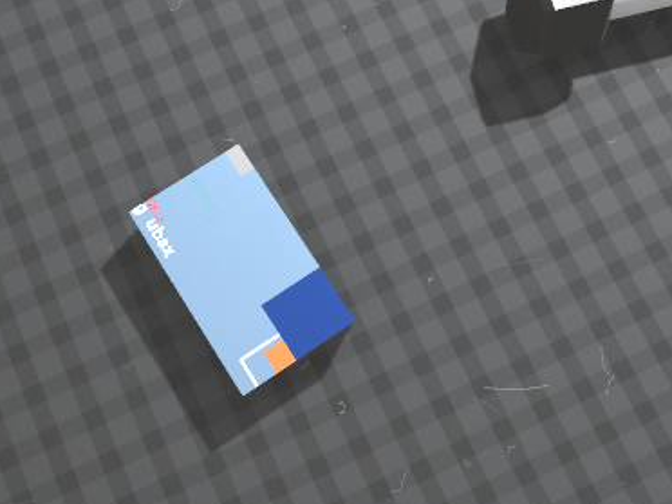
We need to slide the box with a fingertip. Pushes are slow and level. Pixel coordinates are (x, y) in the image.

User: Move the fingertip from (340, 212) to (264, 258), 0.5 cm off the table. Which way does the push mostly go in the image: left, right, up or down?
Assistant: left

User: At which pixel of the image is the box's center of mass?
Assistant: (243, 268)

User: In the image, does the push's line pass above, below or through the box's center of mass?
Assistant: Through it

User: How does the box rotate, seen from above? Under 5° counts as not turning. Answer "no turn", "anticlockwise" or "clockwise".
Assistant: no turn
